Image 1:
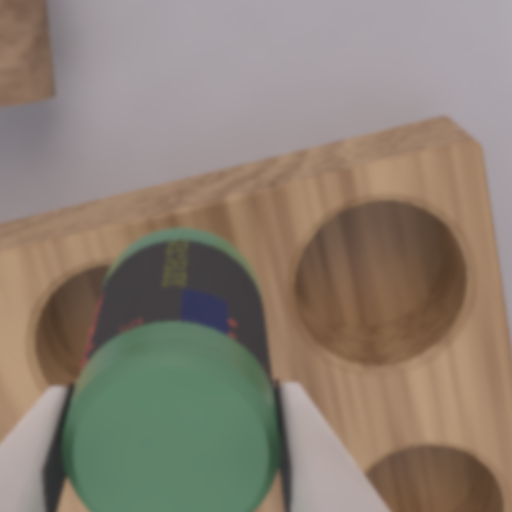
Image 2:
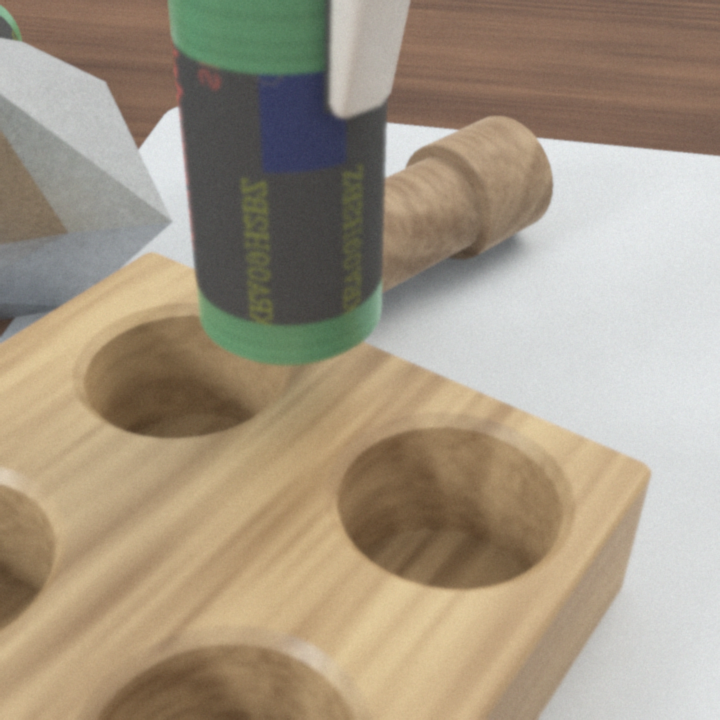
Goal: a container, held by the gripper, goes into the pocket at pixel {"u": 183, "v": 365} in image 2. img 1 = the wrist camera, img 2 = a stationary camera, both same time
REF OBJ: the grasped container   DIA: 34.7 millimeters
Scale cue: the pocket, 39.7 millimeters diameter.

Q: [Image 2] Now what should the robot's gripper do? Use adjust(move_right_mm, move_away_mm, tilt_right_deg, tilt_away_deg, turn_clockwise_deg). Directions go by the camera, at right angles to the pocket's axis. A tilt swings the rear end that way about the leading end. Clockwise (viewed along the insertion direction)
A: adjust(-21.4, 3.5, 1, 1, 0)
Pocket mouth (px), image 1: [119, 349]
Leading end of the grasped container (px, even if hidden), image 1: [182, 303]
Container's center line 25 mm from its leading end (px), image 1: [179, 347]
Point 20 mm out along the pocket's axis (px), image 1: [112, 382]
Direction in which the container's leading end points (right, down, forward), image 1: [-0.01, -0.41, 0.91]
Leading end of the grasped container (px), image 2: [290, 316]
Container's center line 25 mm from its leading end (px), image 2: [286, 203]
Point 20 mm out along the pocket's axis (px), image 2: [175, 282]
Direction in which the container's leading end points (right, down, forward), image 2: [-0.01, 0.78, 0.62]
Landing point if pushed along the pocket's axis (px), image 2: [291, 369]
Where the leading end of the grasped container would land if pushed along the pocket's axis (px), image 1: [183, 284]
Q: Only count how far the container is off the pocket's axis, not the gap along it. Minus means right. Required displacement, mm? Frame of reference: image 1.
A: 12.3 mm
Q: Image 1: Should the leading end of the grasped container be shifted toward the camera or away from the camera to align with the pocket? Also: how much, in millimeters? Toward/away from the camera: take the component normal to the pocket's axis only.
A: 17.8 mm away
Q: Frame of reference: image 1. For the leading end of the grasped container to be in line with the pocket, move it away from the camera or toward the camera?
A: Away
